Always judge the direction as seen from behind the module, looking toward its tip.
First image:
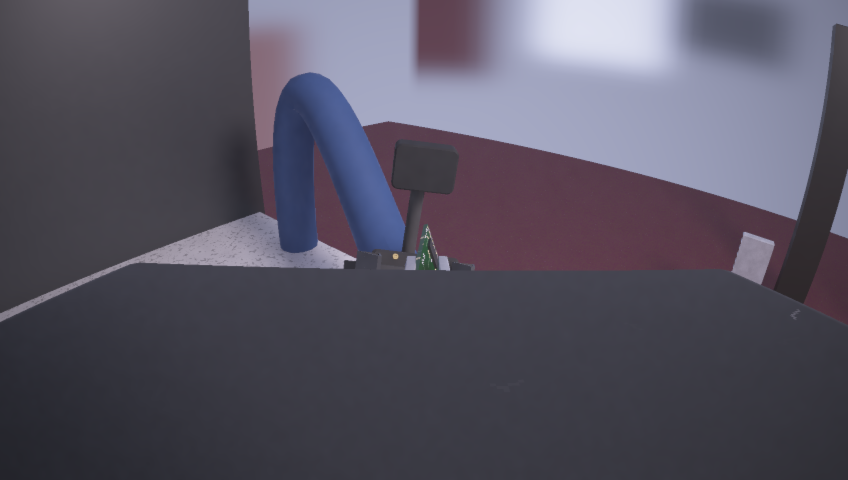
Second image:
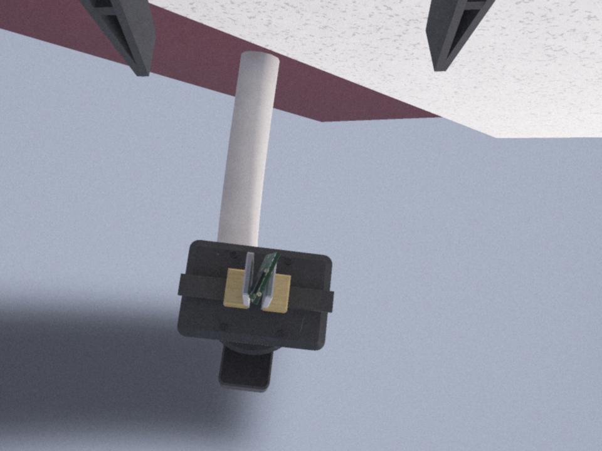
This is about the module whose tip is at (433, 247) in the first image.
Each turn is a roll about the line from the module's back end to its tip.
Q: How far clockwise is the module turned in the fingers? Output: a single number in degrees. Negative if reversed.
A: -18
